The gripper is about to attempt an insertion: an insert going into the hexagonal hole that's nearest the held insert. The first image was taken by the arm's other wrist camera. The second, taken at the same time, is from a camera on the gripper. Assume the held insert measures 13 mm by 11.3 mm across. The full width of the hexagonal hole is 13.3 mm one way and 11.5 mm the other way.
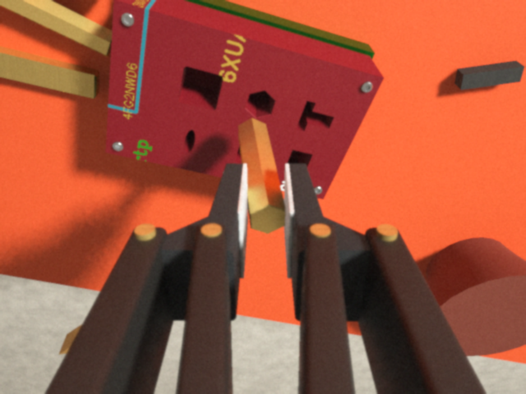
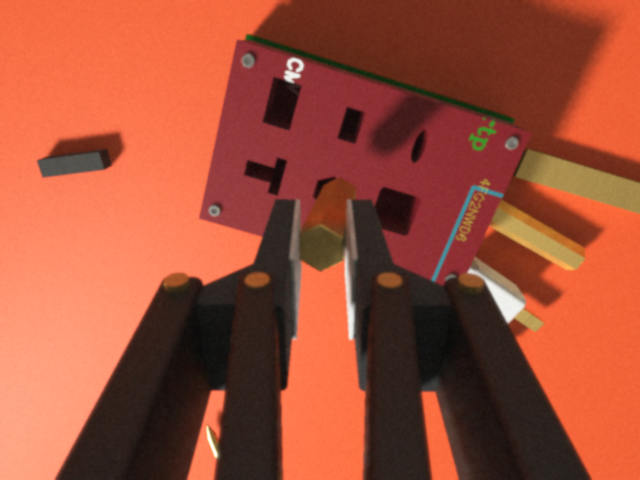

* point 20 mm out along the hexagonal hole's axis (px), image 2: (328, 208)
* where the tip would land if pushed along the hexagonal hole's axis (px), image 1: (251, 113)
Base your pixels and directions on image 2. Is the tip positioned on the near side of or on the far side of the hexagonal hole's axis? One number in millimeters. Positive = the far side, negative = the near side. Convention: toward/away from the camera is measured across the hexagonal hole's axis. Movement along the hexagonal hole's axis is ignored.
-4.1
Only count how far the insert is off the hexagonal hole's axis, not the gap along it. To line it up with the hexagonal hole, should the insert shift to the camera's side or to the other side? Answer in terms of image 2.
the other side
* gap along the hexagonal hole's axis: 16.1 mm
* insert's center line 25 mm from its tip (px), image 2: (332, 215)
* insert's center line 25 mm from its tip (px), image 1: (258, 167)
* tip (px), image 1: (252, 131)
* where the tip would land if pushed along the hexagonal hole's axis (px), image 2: (339, 182)
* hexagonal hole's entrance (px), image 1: (260, 104)
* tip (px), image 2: (339, 194)
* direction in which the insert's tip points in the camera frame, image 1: [-0.12, -0.65, 0.75]
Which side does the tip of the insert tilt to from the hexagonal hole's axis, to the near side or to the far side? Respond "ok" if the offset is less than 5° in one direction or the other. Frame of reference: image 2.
ok
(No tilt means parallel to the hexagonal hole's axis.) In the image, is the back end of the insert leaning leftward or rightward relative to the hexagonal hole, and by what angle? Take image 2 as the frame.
Leftward, 5°
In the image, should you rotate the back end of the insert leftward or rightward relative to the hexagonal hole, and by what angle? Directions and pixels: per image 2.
Rightward, 5°
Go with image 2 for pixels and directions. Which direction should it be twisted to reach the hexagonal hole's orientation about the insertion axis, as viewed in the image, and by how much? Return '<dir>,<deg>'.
clockwise,16
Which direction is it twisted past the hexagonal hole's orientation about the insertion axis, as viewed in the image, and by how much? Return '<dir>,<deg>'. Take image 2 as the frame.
counterclockwise,16
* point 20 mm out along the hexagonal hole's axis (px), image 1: (261, 127)
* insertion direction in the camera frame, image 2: [0.04, -0.37, 0.93]
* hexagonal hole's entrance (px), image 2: (330, 192)
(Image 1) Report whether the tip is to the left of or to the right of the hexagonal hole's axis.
left
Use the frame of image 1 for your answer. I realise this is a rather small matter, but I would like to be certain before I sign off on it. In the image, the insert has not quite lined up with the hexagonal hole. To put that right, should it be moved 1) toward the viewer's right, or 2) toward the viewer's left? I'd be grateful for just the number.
1
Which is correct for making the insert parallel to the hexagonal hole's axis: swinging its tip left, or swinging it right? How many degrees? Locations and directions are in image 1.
right, 5°
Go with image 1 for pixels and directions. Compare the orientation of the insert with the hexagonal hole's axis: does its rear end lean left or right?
right
